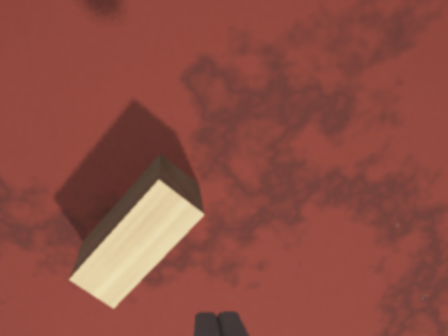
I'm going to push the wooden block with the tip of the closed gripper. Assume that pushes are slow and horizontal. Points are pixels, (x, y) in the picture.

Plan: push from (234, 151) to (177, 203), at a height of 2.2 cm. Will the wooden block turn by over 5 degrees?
No
